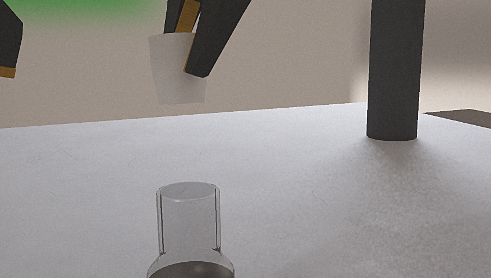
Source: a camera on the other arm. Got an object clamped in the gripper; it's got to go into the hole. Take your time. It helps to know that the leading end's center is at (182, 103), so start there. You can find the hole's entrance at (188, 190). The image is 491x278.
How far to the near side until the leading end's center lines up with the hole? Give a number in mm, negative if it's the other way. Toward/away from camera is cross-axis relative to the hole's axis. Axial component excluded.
-1.1
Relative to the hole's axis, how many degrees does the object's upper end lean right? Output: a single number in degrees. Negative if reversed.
-1
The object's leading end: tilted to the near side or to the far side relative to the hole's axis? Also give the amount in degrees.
9° to the near side
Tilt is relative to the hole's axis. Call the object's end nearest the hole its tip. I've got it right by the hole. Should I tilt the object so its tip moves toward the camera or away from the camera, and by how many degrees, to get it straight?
Tip away from the camera, 9°
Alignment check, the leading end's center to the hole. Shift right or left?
Right
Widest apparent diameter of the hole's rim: 56 px
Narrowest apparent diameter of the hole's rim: 17 px
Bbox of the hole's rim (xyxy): [159, 182, 215, 199]
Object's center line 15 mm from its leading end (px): (179, 61)
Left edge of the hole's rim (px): (159, 191)
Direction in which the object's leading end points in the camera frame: [0.05, 1.00, 0.06]
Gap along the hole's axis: 33.0 mm
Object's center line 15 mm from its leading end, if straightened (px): (180, 61)
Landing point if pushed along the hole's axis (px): (185, 191)
